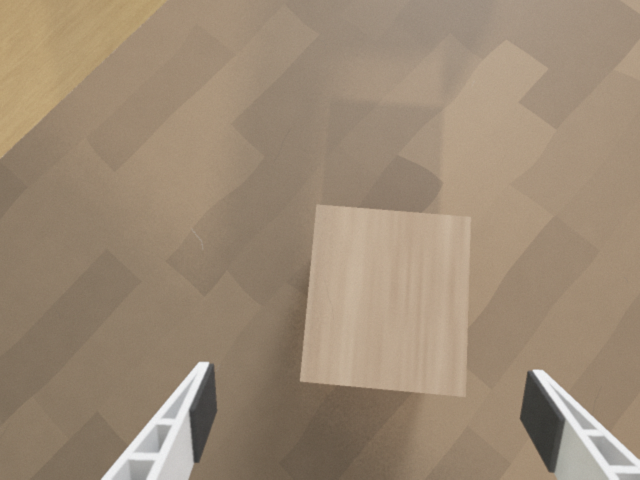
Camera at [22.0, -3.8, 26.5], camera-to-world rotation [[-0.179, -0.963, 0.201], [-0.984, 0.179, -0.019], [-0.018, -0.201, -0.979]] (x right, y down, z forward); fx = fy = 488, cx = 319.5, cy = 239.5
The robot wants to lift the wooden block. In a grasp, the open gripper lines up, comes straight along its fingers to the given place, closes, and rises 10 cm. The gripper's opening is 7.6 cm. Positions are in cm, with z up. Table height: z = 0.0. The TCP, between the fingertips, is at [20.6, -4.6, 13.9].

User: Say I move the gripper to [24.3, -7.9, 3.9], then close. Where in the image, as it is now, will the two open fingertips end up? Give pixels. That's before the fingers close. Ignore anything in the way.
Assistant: [325, 273] and [489, 276]

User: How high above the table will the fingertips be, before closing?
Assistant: 3.9 cm

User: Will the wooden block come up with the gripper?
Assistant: No

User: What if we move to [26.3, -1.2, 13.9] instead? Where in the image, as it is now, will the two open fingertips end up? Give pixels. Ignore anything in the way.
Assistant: [63, 194] and [342, 199]

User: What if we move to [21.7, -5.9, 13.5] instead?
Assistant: [263, 335] and [554, 341]
